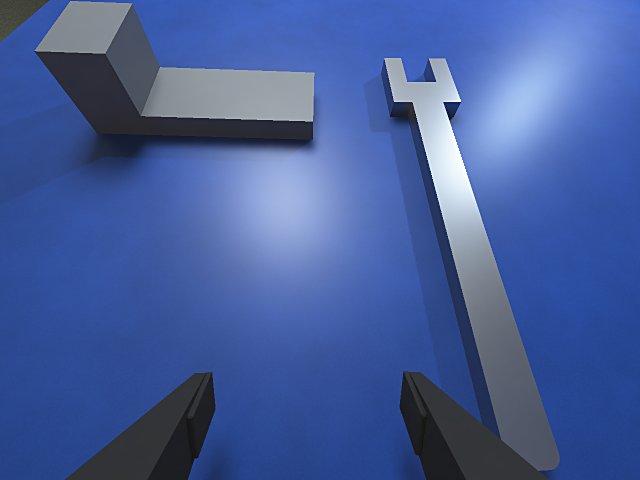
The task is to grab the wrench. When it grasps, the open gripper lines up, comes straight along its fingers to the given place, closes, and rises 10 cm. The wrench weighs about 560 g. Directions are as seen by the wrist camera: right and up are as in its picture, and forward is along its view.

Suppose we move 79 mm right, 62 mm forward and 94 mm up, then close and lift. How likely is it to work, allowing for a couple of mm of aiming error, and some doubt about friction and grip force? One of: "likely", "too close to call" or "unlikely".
unlikely

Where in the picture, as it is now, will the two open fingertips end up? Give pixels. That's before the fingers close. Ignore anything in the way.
(393, 168) and (513, 170)
